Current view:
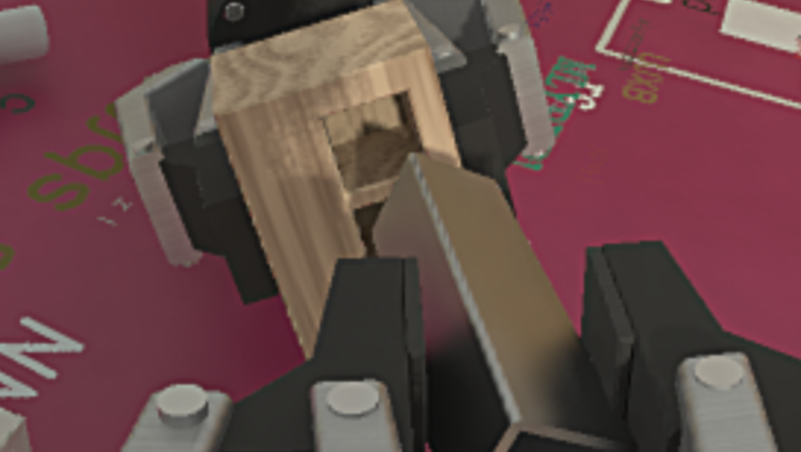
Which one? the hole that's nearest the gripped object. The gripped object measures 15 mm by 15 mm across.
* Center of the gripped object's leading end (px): (434, 208)
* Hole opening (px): (376, 144)
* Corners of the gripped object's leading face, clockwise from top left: (409, 150), (499, 181), (457, 263), (369, 235)
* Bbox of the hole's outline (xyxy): [321, 92, 429, 194]
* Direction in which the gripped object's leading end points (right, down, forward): [-0.11, -0.27, 0.96]
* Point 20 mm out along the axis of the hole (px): (396, 198)
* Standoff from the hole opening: 26.6 mm
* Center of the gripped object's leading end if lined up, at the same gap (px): (403, 219)
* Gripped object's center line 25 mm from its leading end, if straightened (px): (473, 299)
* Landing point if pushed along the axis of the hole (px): (403, 135)
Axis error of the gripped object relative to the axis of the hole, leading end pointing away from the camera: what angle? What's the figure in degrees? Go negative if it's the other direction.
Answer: 2.8
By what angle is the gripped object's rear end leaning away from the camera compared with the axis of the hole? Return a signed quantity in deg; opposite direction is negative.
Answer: -2.8
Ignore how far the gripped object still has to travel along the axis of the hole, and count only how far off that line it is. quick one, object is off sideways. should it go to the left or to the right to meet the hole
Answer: to the left
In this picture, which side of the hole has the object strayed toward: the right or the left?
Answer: It has strayed toward the right.
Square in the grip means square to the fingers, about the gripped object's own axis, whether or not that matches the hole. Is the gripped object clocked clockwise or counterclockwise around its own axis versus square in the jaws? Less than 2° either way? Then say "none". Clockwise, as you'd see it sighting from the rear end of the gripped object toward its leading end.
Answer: Clockwise
